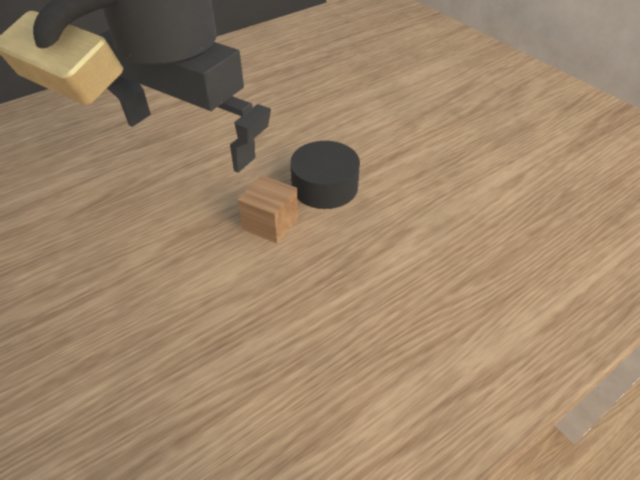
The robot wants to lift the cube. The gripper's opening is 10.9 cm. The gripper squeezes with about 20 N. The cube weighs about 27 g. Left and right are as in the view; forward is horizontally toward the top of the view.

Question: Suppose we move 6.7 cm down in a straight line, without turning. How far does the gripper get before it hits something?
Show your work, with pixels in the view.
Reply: Path of the gripper's tip: (189, 140) to (203, 200)
Height above the table: 6.8 cm to 0.1 cm
After 3.3 cm, a finger hits the cube at (255, 186).
Answer: About 3.3 cm
